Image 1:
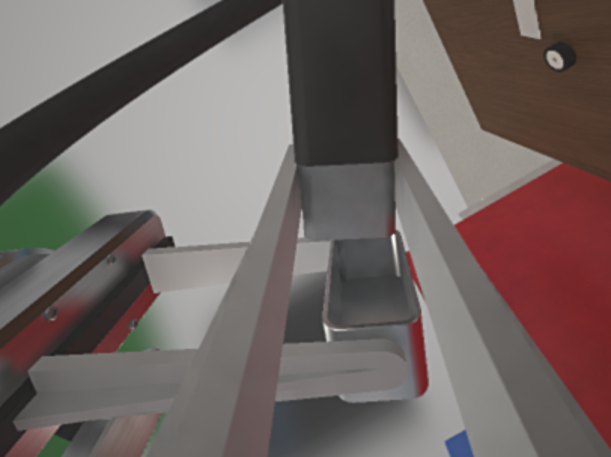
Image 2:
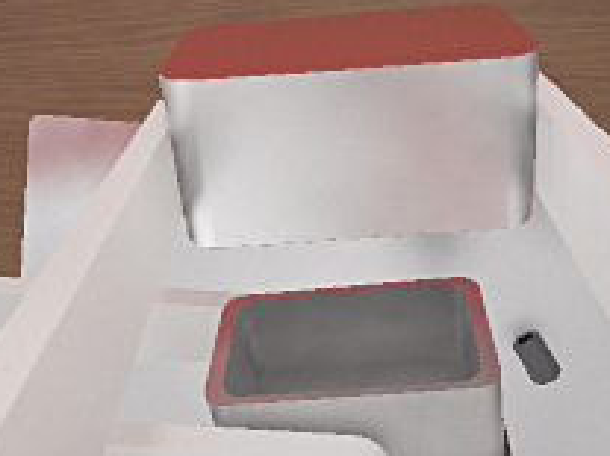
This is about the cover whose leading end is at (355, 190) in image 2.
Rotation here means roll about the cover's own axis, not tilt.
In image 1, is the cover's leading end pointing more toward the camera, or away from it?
toward
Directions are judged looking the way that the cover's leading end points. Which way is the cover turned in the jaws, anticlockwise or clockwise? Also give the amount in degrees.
0 degrees
